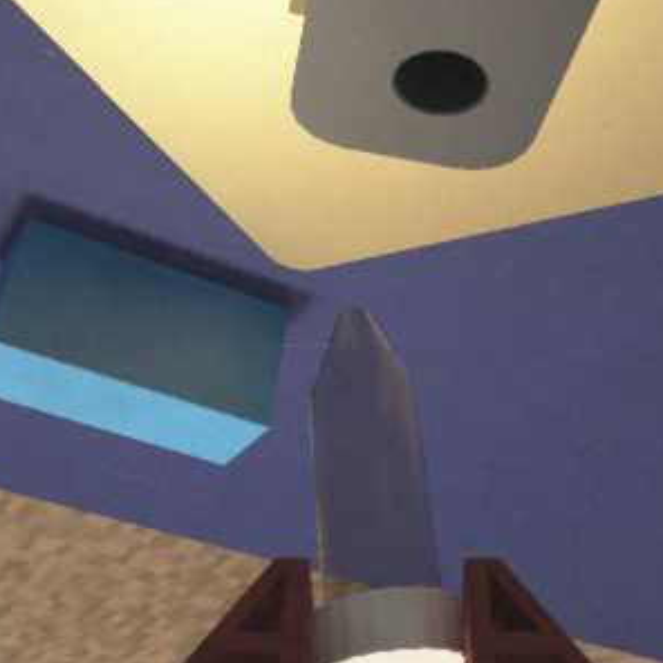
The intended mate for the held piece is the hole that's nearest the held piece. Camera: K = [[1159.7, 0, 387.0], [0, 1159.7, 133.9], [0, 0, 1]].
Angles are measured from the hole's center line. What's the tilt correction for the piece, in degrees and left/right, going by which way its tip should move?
11° right
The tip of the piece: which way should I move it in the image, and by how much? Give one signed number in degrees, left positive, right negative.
-11°
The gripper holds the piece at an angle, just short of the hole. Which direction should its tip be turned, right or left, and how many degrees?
Right, 11 degrees
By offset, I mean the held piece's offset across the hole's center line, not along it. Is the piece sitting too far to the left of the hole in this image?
Yes
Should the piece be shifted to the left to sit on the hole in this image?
No
